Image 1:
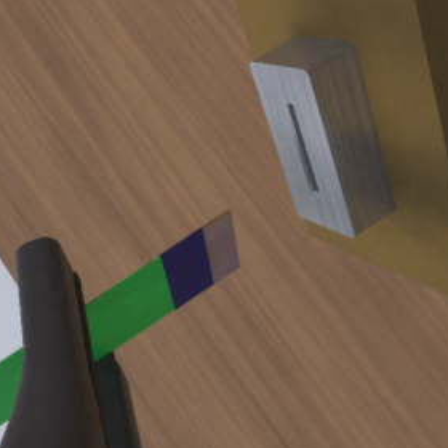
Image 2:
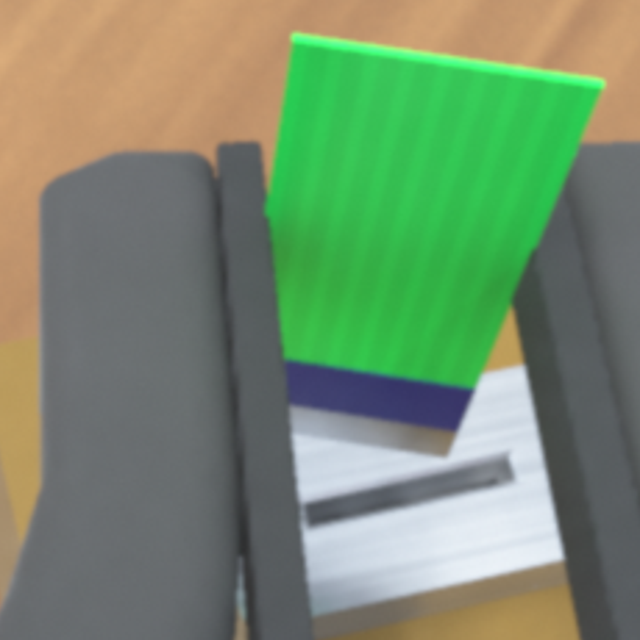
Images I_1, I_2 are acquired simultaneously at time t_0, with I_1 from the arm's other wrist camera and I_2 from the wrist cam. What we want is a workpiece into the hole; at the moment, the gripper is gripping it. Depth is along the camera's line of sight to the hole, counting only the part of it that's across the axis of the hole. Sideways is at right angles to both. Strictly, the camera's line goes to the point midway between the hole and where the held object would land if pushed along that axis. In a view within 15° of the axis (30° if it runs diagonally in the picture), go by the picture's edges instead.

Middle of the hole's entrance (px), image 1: (302, 150)
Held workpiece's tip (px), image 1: (234, 239)
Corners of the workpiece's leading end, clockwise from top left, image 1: (229, 208), (231, 210), (240, 266), (238, 264)
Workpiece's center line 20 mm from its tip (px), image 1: (99, 328)
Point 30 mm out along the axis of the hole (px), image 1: (90, 280)
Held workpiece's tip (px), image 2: (339, 437)
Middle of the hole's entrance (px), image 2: (410, 489)
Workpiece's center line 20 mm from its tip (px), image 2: (383, 285)
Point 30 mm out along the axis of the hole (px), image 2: (518, 272)
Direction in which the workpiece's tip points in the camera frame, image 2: [-0.01, 0.39, 0.92]
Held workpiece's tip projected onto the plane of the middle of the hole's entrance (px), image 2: (312, 508)
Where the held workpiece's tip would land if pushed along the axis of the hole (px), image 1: (313, 190)
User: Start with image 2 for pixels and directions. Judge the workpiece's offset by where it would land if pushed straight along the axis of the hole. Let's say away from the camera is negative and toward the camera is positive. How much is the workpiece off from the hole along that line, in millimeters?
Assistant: +3.4 mm
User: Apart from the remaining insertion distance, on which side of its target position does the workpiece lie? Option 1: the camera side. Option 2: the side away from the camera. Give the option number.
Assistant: 1
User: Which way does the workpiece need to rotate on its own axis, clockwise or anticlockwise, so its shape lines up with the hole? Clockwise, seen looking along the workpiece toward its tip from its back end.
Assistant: Anticlockwise
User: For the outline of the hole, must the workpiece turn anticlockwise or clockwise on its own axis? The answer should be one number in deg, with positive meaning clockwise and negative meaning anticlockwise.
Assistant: -23
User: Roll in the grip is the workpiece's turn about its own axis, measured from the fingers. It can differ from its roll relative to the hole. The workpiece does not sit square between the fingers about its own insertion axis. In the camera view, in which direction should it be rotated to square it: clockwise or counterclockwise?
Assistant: Counterclockwise
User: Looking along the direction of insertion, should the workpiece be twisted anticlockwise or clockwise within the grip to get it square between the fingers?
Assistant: anticlockwise
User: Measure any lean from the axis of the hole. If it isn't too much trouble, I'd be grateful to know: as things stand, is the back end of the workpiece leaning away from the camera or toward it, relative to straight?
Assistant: Toward
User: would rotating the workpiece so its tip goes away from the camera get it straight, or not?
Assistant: no
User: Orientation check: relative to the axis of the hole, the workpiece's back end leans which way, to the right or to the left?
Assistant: Left
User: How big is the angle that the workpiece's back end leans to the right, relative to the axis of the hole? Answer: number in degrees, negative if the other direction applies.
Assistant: -2
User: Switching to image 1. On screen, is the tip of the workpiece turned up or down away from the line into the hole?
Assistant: up
